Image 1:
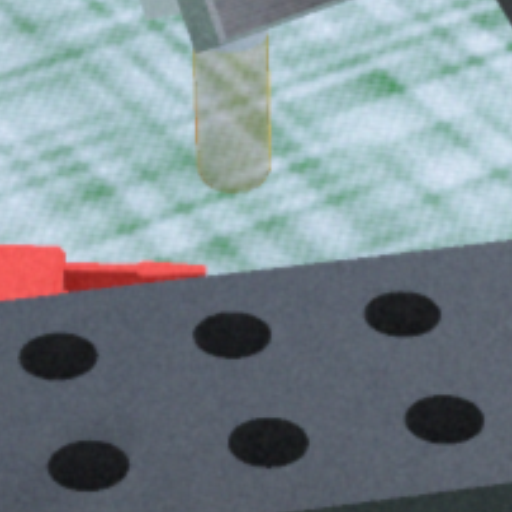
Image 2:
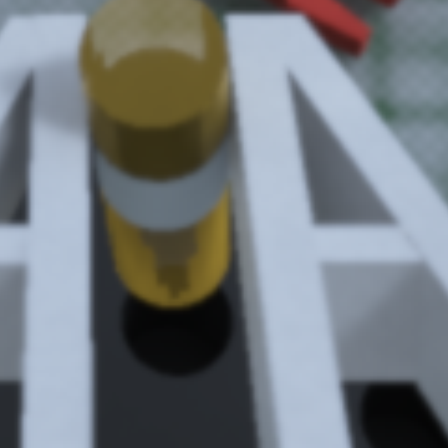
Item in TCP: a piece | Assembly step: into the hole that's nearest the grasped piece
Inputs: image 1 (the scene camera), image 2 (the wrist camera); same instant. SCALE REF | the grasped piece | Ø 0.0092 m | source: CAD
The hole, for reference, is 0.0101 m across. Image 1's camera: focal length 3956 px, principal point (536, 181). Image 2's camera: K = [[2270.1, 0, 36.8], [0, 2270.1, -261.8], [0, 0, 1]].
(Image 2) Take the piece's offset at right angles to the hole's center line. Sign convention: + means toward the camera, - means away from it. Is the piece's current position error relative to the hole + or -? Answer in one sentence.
The error is +.

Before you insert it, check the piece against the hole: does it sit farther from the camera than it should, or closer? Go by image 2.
Closer

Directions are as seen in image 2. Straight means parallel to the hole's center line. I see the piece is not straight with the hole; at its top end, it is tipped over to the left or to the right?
It is tipped to the left.

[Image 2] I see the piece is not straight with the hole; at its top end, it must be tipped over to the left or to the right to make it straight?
It must be tipped to the right.

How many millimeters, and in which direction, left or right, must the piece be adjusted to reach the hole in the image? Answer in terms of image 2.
1 mm, right

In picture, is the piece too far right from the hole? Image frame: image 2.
No

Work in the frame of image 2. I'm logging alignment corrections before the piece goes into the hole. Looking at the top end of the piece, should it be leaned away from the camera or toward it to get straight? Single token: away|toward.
away
